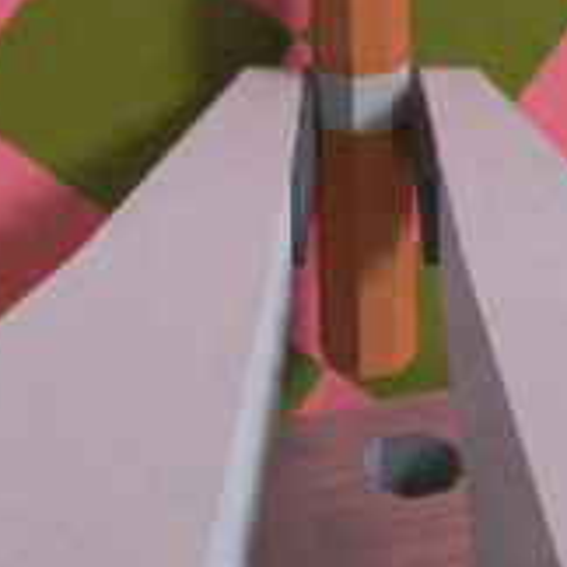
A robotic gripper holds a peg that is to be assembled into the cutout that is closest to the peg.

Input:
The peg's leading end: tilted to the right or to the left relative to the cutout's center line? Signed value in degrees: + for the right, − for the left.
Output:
1

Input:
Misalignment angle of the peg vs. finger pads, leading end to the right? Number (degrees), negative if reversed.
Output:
1

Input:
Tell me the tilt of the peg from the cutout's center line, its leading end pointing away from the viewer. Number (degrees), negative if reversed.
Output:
1
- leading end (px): (367, 352)
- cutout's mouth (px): (413, 463)
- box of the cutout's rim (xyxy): [362, 432, 464, 497]
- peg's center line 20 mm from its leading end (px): (363, 181)
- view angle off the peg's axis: 60 deg

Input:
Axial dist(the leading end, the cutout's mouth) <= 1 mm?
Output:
no
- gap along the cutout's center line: 12.0 mm
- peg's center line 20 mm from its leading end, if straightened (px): (366, 180)
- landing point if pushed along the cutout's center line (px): (368, 456)
